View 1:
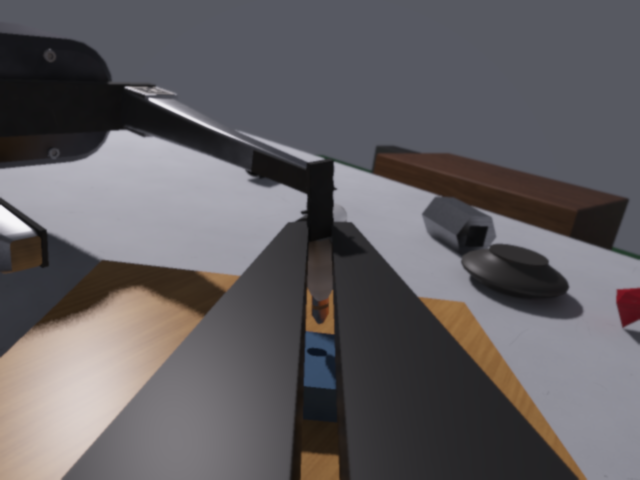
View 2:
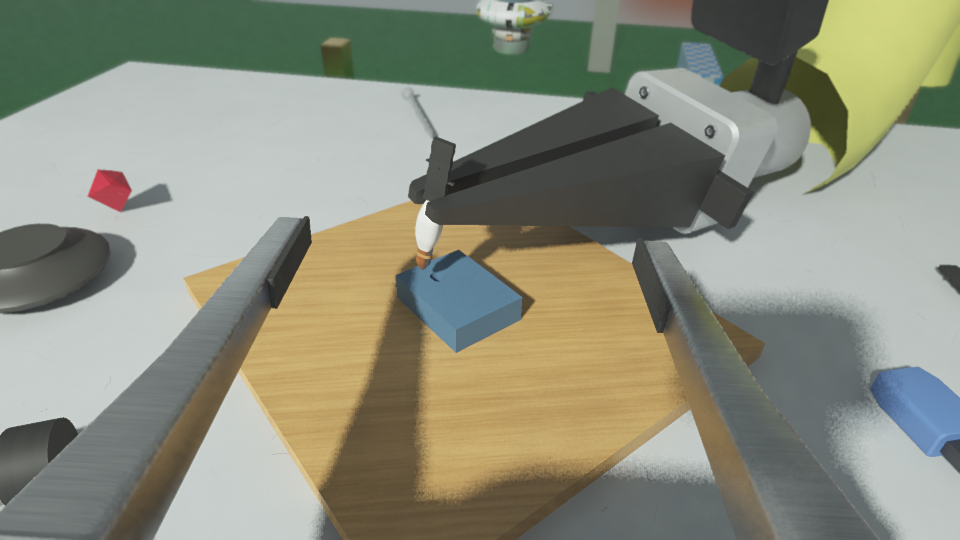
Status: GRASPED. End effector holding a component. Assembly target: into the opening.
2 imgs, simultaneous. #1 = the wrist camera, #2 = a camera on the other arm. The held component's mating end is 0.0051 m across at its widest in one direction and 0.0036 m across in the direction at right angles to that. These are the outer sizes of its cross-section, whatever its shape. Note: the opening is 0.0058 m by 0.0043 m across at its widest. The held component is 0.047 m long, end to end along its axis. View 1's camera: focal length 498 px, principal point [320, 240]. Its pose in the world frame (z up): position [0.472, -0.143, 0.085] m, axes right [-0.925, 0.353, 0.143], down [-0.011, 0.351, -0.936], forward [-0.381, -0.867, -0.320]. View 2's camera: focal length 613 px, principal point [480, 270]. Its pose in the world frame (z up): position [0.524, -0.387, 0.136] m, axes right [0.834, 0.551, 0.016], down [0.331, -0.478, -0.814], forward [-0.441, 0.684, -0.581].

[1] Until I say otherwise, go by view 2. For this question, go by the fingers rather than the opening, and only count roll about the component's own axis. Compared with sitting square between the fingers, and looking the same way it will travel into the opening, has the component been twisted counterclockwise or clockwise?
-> counterclockwise
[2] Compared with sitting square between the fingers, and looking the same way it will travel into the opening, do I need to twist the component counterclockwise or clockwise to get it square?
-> clockwise
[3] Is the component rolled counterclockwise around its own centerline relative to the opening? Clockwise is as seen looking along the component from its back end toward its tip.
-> yes
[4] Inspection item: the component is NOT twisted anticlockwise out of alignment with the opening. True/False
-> False
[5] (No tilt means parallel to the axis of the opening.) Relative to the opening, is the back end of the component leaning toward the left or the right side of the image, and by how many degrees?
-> Toward the right side, 10 degrees
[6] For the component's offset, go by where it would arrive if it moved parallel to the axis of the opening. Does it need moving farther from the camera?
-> Yes.
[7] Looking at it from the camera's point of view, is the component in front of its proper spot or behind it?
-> front
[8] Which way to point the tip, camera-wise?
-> Toward the camera.
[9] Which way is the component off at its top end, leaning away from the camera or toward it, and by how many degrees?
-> Toward the camera, 4°
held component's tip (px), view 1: [320, 322]
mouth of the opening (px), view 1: [317, 352]
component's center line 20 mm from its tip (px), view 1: [320, 260]
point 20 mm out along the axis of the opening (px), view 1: [327, 286]
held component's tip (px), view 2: [421, 268]
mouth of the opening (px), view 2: [437, 277]
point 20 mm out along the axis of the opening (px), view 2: [435, 227]
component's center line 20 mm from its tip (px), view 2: [430, 218]
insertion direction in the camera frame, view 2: [-0.02, 0.81, 0.58]
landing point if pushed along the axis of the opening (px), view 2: [422, 282]
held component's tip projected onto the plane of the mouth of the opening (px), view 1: [317, 341]
